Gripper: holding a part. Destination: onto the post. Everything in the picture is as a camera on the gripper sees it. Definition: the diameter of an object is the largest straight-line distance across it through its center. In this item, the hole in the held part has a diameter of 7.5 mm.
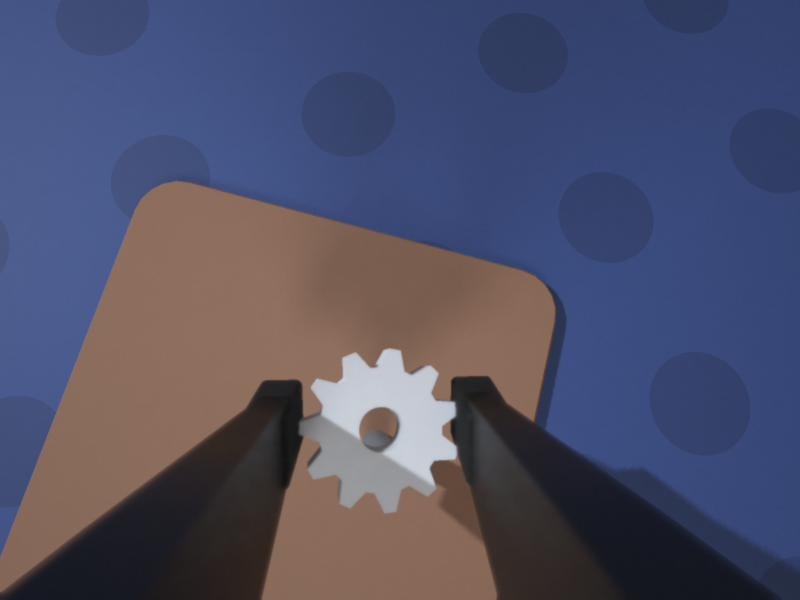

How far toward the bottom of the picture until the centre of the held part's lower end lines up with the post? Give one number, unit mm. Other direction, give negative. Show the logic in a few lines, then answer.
Leading end at (375, 425), post at (375, 444)
Gap along the axis ≈ 13.1 mm
Pushed straight on, it lands at (376, 426)
Its miss has a component of 18.0 px toward the top of the picture
Scale that way ≈ 5.14 px/mm
Offset = 18.0 / 5.14 = 3.5 mm
Answer: +3.5
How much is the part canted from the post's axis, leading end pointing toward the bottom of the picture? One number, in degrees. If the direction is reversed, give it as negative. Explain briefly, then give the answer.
Leading end at (375, 425)
10 mm back along its center line: (382, 430)
If it were straight, that would be at (375, 424)
The difference has a component of 6.3 px toward the bottom of the picture
At about 6.26 px/mm, that's 6.3 / 6.26 = 1.0 mm
Its back end leans asin(1.0 / 10) = 6° that way, so its leading end points toward the top of the picture
Answer: -6
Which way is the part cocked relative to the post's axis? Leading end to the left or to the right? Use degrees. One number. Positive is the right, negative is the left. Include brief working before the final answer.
Leading end at (375, 425)
10 mm back along its center line: (382, 430)
If it were straight, that would be at (375, 424)
The difference has a component of 7.0 px to the right
At about 6.13 px/mm, that's 7.0 / 6.13 = 1.1 mm
Its back end leans asin(1.1 / 10) = 6° that way, so its leading end points to the left
Answer: -6
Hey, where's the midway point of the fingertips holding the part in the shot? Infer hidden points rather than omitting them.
(377, 407)
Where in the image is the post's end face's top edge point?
(375, 429)
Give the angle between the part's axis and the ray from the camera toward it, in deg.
8
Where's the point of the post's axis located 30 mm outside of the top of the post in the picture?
(375, 447)
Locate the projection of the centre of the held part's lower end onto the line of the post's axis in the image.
(375, 445)
